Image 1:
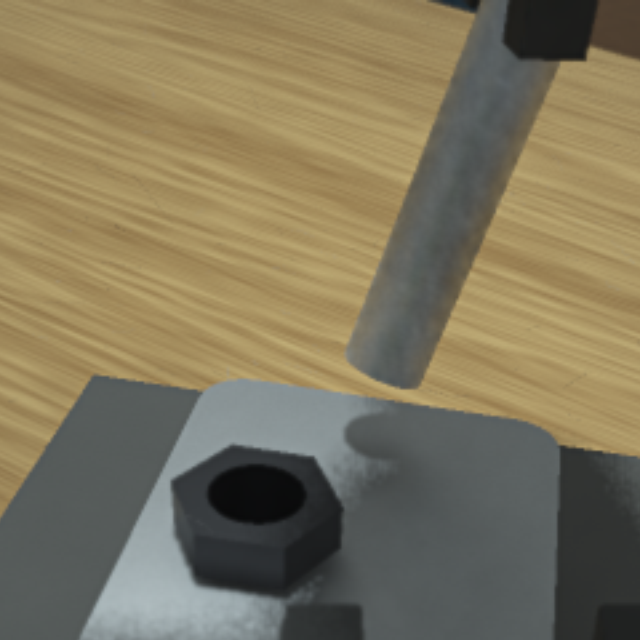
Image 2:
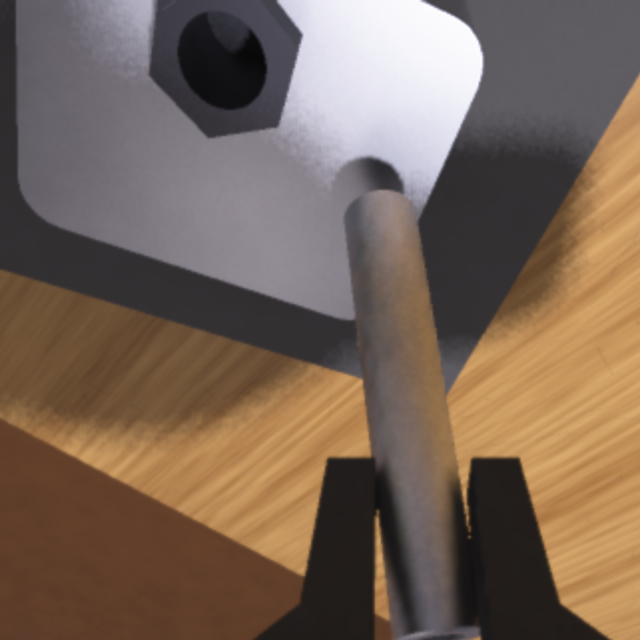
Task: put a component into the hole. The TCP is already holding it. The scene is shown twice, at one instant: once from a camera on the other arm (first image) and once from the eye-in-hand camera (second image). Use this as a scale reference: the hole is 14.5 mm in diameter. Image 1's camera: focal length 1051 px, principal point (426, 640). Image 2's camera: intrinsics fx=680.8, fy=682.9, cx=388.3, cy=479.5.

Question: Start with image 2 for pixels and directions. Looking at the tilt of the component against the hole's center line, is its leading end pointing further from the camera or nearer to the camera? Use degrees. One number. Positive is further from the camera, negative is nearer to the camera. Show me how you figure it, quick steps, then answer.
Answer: Leading end at (379, 218)
50 mm back along its center line: (414, 460)
If it were straight, that would be at (376, 393)
The difference has a component of 73.6 px further from the camera
At about 4.99 px/mm, that's 73.6 / 4.99 = 14.7 mm
Its rear end leans asin(14.7 / 50) = 17° that way, so its leading end points nearer to the camera
=> -17
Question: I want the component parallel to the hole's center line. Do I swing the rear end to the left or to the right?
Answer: left
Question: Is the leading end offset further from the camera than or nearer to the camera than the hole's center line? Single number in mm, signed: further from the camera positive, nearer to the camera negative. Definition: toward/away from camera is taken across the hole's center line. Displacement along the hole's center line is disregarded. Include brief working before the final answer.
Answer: Image 2: leading end at (379, 218), hole at (222, 62)
Image 1: leading end at (382, 369), hole at (256, 493)
Let g be the gap along the axis, d the offset away from image 2's camera, and s the offset to the right in image 2
s ≈ 31.7 mm
In image 2 it looks 6.1 mm out along the axis: 0.35 g + 0.88 d - 0.32 s = 6.1
In image 1 it looks 20.7 mm out along the axis: 0.79 g - 0.08 d + 0.6 s = 20.7
Solving: g = 3.8 mm, d = 16.9 mm
=> 16.9
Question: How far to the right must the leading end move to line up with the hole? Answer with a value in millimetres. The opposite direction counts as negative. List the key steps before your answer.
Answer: Leading end at (379, 218), hole at (222, 62)
Gap along the axis ≈ 3.8 mm
Pushed straight in, it lands at (380, 208)
Its miss has a component of 181.8 px to the right
Scale that way ≈ 5.74 px/mm
Offset = 181.8 / 5.74 = 31.7 mm
=> -31.7
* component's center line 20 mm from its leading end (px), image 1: (429, 254)
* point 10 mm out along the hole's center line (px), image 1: (256, 436)
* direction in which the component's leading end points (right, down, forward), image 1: [-0.39, 0.78, 0.49]
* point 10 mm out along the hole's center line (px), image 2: (212, 84)
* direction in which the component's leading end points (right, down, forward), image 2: [-0.11, -0.92, 0.37]
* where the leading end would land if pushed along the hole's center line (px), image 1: (380, 389)
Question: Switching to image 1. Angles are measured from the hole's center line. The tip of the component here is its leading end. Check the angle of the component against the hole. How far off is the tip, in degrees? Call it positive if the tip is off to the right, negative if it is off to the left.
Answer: -18°
